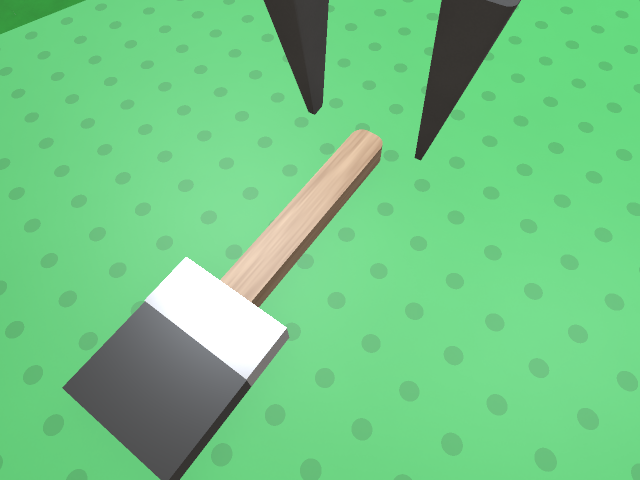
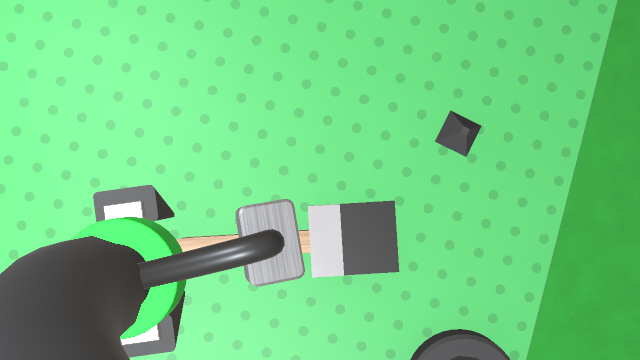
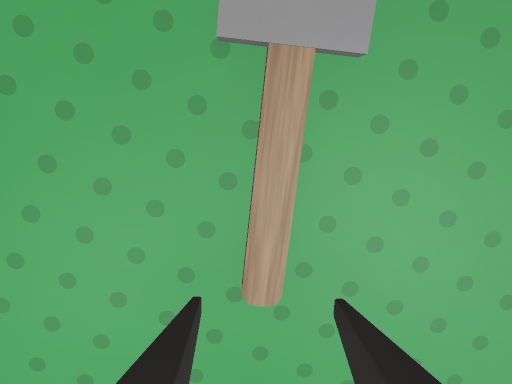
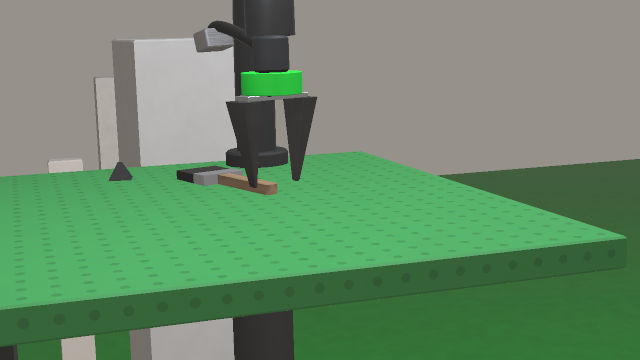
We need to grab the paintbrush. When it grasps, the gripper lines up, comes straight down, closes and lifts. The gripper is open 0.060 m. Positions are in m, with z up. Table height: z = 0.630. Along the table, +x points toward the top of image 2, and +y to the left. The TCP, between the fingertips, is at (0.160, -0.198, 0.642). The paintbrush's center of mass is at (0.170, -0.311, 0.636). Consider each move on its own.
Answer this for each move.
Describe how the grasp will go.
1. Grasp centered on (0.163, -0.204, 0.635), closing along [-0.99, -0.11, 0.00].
It's held firmly, and lifts cleanly.
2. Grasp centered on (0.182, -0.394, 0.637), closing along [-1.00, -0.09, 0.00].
The fingers miss it, and close on air.
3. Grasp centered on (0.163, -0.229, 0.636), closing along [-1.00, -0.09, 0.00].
It's held firmly, and lifts cleanly.
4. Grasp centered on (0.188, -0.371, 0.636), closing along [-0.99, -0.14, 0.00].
A finger hits the paintbrush on the way in.
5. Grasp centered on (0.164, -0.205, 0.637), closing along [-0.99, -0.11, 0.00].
It's held firmly, and lifts cleanly.
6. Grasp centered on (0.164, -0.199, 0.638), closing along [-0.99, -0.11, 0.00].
It's held firmly, and lifts cleanly.
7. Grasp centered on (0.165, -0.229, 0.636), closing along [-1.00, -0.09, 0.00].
It's held firmly, and lifts cleanly.
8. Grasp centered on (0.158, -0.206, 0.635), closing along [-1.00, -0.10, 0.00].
It's held firmly, and lifts cleanly.
